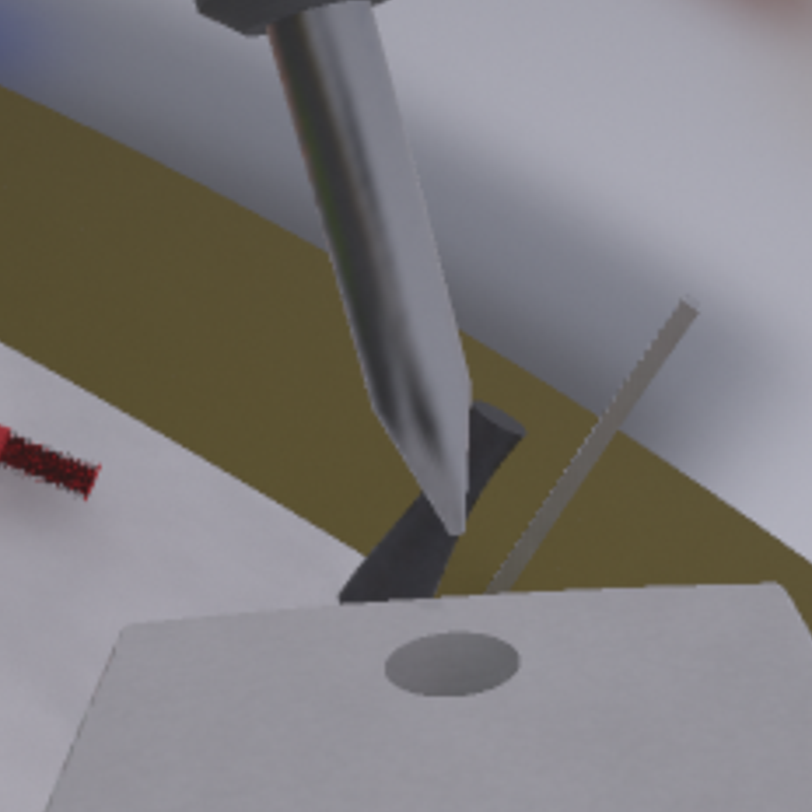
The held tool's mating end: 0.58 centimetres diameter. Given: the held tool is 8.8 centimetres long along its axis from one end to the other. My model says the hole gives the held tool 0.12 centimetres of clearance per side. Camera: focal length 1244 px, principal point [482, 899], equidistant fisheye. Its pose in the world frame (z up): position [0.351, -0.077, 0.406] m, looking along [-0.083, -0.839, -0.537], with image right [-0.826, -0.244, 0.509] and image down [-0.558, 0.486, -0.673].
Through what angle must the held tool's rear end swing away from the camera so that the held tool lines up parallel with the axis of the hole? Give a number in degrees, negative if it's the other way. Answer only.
-5
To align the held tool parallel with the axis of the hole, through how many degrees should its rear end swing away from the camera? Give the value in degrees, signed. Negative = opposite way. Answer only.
-5
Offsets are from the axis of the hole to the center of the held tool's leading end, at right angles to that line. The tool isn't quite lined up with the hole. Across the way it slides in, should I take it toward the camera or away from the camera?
toward
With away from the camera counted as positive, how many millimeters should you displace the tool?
-2.9 mm
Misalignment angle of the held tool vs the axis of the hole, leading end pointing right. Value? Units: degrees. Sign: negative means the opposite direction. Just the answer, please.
10
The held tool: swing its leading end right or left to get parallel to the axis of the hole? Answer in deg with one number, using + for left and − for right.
10
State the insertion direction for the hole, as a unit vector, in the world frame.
[-0.52, -0.17, -0.84]
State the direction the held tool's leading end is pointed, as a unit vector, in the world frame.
[-0.68, -0.13, -0.72]
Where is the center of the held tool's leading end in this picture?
[457, 533]
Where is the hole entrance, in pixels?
[452, 663]
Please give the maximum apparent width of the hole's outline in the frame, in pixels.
136 px
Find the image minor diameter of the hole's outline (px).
64 px
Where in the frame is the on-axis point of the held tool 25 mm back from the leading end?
[348, 124]
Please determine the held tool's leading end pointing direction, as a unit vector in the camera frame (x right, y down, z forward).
[0.23, 0.80, 0.55]
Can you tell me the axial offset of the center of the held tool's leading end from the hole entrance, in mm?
7.3 mm
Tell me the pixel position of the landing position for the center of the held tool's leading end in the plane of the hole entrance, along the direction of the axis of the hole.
[464, 640]
